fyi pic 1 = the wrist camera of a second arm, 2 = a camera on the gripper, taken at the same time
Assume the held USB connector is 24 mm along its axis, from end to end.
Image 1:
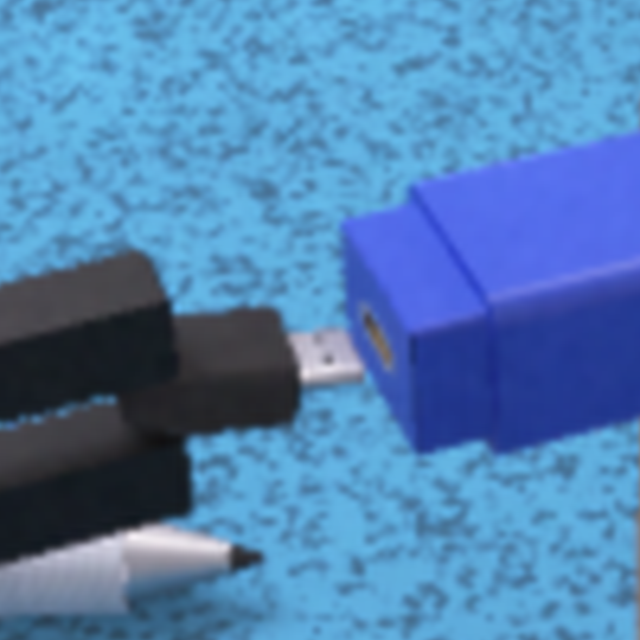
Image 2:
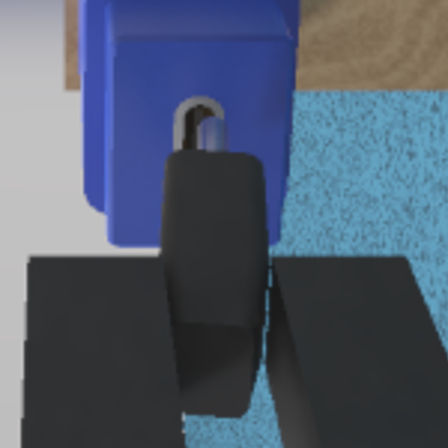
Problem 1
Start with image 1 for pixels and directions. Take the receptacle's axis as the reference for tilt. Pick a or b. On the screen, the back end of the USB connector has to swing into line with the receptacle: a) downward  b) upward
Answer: a

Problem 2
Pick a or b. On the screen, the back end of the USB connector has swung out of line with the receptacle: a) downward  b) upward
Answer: b

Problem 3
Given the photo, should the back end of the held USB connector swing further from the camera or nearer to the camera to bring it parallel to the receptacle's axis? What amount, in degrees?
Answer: 1 degree further

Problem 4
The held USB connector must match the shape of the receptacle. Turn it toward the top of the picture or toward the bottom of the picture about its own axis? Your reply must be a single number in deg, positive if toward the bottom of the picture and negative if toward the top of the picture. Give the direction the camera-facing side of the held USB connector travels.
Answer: 0

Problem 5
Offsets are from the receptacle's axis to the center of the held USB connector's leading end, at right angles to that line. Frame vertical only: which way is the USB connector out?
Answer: Toward the bottom

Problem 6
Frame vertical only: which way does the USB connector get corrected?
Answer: Toward the top

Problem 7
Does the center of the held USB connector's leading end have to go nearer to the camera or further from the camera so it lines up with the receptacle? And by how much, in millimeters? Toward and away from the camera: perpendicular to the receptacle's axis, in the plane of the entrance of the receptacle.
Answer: 0.2 mm further

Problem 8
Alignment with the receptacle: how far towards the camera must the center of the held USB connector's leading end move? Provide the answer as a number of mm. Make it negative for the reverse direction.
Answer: -0.2
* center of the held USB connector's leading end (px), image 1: [354, 356]
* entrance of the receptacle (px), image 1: [377, 337]
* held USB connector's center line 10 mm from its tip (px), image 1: [257, 367]
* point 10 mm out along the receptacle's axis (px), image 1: [283, 361]
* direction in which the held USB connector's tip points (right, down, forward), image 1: [0.96, -0.13, 0.25]
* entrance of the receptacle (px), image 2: [198, 146]
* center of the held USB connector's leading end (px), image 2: [212, 154]
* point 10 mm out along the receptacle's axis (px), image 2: [211, 214]
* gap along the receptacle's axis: 2.8 mm
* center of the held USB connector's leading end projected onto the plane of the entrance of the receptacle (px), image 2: [208, 137]
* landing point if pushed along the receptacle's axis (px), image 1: [381, 349]
